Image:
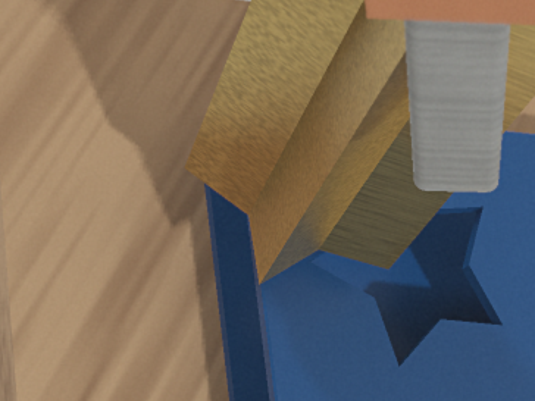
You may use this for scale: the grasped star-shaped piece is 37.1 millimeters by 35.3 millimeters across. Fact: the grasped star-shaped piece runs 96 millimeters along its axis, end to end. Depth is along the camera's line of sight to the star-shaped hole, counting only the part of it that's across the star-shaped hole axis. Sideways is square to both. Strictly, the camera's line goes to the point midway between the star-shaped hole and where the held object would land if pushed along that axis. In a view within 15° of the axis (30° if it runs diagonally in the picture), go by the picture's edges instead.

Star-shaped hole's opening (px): (415, 263)
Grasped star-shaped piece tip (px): (302, 192)
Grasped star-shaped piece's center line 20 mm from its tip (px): (337, 135)
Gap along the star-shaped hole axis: 0.0050 m
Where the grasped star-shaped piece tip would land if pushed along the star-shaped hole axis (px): (292, 203)
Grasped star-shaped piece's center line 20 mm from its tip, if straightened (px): (348, 144)
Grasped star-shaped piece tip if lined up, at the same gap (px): (427, 254)

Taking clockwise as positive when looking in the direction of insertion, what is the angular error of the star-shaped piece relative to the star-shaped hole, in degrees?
11.9°

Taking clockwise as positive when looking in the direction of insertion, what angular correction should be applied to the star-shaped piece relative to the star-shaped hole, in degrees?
-11.9°

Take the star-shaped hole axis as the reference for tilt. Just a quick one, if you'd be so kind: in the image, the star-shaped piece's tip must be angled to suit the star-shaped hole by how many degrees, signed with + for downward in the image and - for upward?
-6.3°

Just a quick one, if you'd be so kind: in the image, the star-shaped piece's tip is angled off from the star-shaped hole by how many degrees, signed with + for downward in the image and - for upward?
+6.3°

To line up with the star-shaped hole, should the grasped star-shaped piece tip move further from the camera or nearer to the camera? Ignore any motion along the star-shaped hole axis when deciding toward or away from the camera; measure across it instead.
Further

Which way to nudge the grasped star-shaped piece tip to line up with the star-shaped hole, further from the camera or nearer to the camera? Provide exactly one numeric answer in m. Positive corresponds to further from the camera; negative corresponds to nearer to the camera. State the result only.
0.0107

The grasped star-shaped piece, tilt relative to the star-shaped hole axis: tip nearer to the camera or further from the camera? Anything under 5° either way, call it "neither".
neither
